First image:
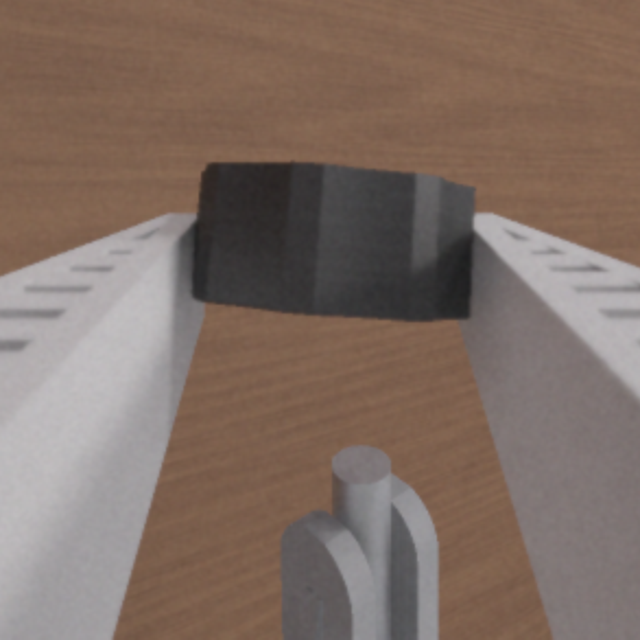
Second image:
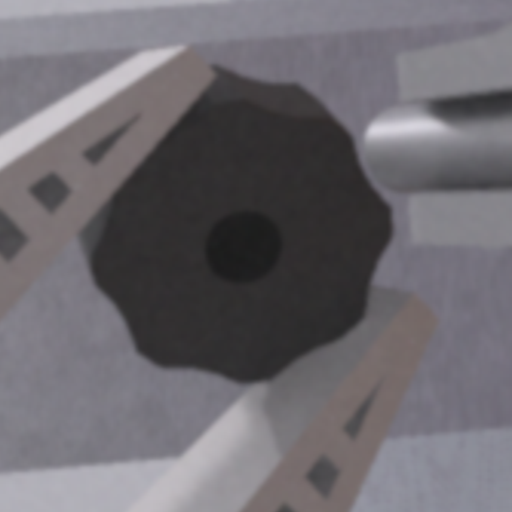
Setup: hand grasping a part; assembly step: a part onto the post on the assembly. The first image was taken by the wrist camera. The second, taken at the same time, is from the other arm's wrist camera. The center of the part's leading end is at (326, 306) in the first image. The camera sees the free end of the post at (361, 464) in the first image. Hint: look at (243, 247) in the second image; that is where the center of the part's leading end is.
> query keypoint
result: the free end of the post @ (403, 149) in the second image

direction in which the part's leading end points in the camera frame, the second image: [0.06, 0.34, -0.94]
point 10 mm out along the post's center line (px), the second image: (345, 154)
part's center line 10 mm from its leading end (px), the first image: (333, 211)
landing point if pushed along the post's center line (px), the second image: (372, 249)
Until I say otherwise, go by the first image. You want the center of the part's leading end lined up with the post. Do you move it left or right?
right
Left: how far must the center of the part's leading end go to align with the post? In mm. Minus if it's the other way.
-3.7
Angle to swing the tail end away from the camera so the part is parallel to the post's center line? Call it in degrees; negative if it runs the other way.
-23
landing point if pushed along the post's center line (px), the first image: (330, 512)
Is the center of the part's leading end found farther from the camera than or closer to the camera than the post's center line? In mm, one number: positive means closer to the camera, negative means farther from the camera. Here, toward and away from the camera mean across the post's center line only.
8.2
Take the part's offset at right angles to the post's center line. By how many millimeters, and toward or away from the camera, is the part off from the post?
8.2 mm toward the camera.
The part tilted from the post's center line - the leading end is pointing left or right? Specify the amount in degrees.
5 deg left
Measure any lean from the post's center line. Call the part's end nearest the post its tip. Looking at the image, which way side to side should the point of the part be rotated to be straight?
Right
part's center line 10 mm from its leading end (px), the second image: (222, 213)
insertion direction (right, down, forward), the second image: [0.28, 0.00, -0.96]
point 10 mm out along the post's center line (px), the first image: (360, 391)
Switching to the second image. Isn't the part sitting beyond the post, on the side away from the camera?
No
